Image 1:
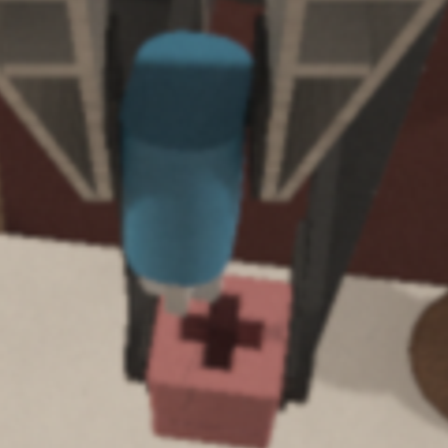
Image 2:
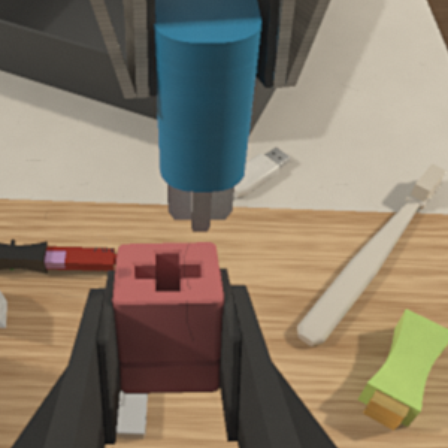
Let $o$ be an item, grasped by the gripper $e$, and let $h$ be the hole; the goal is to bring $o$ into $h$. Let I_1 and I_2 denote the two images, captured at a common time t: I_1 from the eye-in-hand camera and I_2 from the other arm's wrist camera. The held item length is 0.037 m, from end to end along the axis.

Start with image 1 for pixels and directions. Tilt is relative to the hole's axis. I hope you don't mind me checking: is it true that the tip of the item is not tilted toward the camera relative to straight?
No
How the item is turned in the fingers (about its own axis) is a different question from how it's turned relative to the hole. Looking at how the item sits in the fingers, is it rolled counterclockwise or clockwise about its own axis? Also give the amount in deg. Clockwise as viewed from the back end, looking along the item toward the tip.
Clockwise, 9°
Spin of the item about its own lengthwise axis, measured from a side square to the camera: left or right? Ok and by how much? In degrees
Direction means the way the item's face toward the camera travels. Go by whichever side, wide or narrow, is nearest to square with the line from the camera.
Left, 8°
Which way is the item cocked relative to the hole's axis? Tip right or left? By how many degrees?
Left, 1°
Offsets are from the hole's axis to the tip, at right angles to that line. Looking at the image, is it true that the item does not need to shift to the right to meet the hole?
No
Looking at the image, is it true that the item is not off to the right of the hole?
Yes
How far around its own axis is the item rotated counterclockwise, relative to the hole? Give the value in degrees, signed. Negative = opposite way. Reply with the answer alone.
-1
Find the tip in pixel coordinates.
(181, 290)
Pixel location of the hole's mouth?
(221, 329)
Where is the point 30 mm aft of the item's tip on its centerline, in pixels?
(186, 131)
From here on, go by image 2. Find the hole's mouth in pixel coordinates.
(167, 269)
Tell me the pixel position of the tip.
(199, 215)
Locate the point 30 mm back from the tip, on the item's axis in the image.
(204, 53)
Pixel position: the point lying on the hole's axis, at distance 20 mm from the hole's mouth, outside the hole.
(165, 171)
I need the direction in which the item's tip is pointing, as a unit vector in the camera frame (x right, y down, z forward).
[0.01, 0.68, 0.74]
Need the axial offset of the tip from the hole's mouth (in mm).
11 mm
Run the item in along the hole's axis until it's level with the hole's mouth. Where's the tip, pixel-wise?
(198, 268)
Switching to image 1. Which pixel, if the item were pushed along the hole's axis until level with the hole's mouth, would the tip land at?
(181, 326)
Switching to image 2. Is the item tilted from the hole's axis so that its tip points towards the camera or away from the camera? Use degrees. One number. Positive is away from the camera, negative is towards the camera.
11
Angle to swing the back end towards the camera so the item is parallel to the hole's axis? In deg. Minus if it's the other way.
-11
